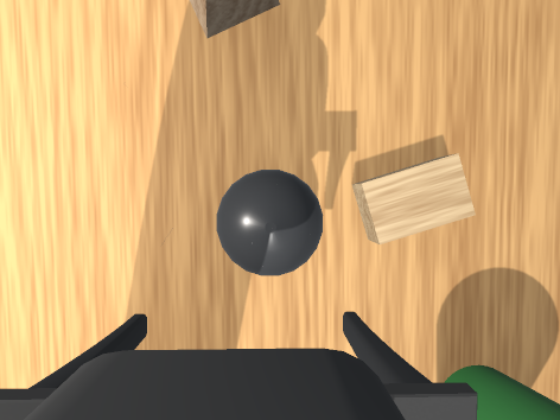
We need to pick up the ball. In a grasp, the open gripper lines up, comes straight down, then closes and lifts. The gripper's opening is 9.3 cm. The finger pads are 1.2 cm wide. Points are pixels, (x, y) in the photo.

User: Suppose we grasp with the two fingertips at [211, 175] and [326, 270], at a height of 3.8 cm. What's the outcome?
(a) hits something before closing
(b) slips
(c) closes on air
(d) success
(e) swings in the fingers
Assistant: d
